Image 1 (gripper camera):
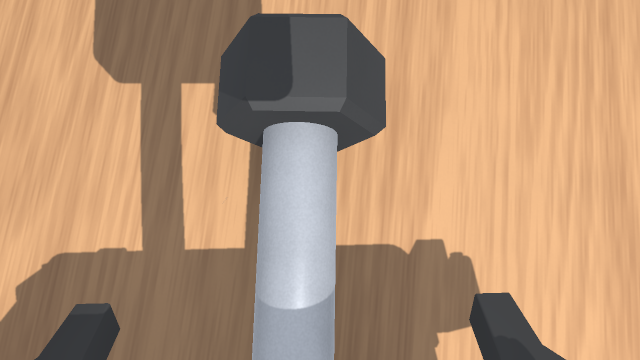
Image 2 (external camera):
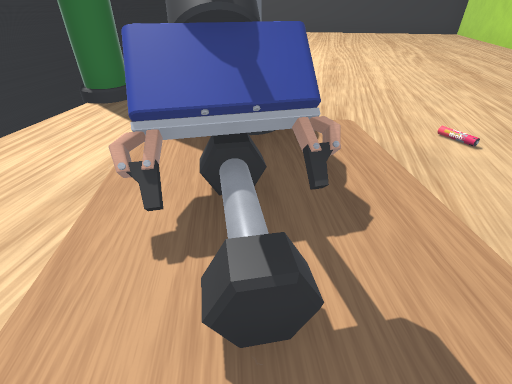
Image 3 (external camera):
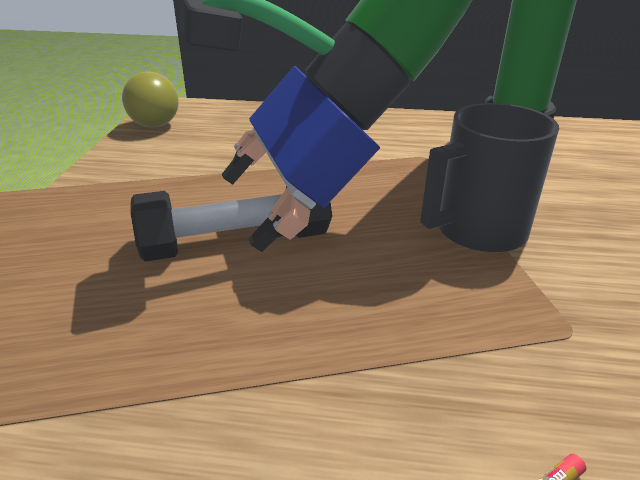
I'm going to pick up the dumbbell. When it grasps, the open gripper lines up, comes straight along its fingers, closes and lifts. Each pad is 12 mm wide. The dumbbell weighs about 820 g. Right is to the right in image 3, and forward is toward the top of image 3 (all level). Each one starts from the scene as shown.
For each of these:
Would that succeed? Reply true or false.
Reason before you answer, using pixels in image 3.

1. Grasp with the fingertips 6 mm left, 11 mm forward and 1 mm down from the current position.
Open fingertips: (223, 177) and (247, 235)
Their height above the table: 28 mm
Way in: clear.
The fingers overlap it by 17 mm from their tips.
Width at the pads: 23 mm
Once gripped, the pads press on it about 5° from head-on.
Weight: about 820 g
Center of mass: (233, 215)
The pads can hold that.
Answer: true

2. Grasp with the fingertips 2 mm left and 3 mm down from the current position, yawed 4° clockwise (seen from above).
Open fingertips: (229, 184) and (246, 245)
Their height above the table: 26 mm
Way in: clear.
The fingers overlap it by 19 mm from their tips.
Width at the pads: 23 mm
Once gripped, the pads press on it head-on.
Weight: about 820 g
Center of mass: (233, 215)
The pads can hold that.
Answer: true
